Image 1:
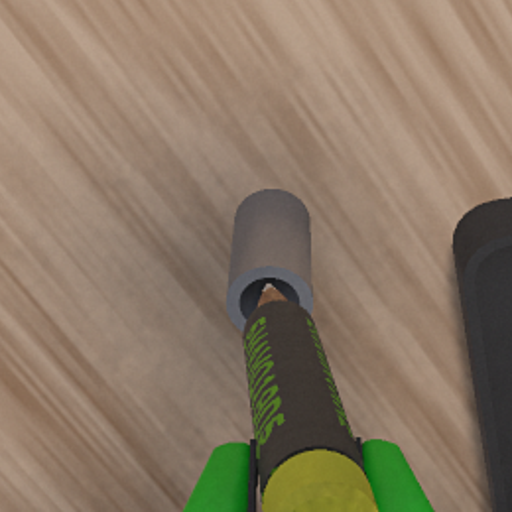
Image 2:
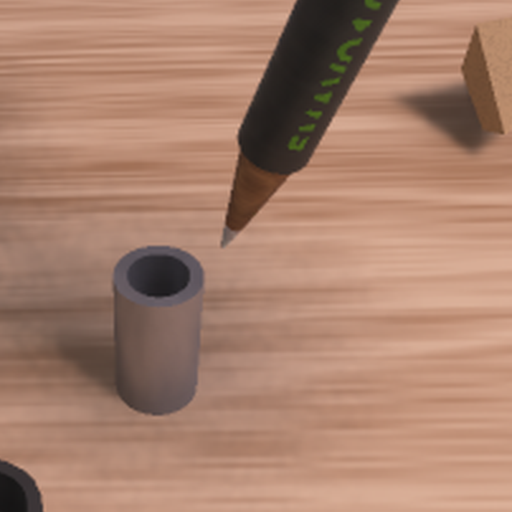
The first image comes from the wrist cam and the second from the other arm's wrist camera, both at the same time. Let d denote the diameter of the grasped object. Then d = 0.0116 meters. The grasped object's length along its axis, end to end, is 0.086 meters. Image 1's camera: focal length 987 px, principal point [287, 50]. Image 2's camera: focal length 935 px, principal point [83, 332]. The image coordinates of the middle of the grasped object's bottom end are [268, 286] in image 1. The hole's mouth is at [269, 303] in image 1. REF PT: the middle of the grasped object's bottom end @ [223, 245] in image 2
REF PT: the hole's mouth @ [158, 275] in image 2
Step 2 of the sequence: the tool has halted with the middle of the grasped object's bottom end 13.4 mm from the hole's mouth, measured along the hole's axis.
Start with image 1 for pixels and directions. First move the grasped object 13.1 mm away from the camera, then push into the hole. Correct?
No. Swing the grasped object's rear end 4.4° left and 17.6° away from the camera, pivoting on its leading end. Then make that move, and guide it straight in.
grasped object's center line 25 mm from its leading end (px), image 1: [278, 332]
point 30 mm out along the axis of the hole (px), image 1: [266, 406]
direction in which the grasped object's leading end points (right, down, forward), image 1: [-0.08, -0.05, 0.99]
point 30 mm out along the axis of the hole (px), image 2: [161, 144]
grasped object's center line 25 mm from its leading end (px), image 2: [270, 152]
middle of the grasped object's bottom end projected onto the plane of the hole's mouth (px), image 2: [218, 300]
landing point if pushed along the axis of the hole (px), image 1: [270, 247]
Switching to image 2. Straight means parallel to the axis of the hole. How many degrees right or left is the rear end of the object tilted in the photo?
13.0° right.
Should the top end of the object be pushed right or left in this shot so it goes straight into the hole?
Left.
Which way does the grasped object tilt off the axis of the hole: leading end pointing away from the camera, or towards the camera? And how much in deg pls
12.6° away
